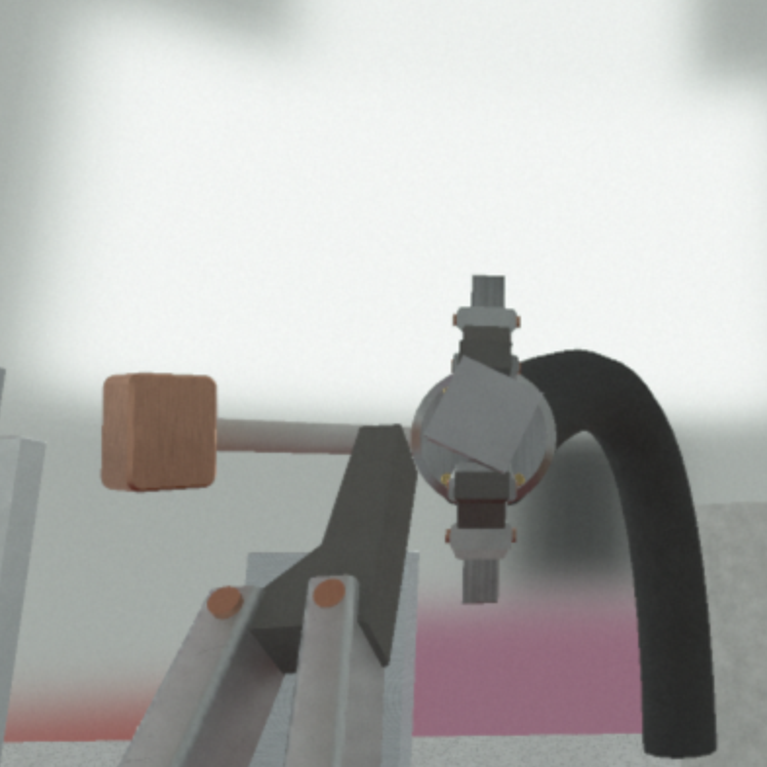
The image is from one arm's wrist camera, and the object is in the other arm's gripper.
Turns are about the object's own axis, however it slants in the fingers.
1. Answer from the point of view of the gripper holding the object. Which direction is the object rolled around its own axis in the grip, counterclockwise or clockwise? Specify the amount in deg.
24° counterclockwise
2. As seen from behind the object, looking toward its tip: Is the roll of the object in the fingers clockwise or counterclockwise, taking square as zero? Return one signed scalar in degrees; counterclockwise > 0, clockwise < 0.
24
